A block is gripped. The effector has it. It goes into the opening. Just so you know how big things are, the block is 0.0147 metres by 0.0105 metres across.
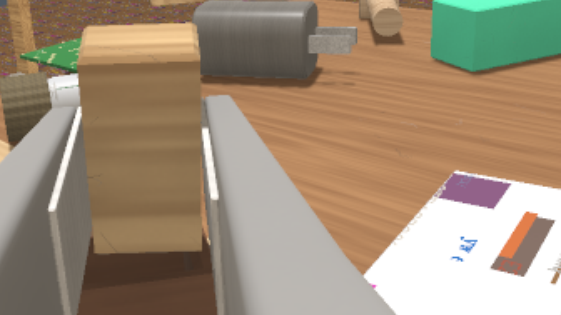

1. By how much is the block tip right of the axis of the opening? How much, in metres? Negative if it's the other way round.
0.0037

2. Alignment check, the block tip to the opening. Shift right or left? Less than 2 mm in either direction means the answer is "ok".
Left

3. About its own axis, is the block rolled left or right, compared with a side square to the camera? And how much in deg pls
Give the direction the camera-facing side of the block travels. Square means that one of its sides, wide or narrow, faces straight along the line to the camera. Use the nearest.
Left, 2°

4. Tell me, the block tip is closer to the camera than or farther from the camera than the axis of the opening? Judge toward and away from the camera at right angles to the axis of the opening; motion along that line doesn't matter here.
Closer

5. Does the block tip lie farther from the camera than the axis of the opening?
No

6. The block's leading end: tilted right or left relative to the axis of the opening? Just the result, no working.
Left

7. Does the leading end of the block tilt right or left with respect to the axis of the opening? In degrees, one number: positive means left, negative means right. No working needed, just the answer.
2

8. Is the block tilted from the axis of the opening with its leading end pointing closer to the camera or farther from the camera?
Farther

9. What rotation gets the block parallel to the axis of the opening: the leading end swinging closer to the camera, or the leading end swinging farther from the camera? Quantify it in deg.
Closer, 10°

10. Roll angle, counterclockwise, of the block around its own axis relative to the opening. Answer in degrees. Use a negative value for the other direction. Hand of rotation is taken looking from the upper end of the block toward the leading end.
-7

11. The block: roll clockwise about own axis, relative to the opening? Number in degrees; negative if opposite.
7
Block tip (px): (148, 232)
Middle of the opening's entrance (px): (125, 249)
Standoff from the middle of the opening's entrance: 0.0033 m
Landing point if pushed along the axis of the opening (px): (150, 251)
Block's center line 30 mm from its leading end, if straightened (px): (128, 28)
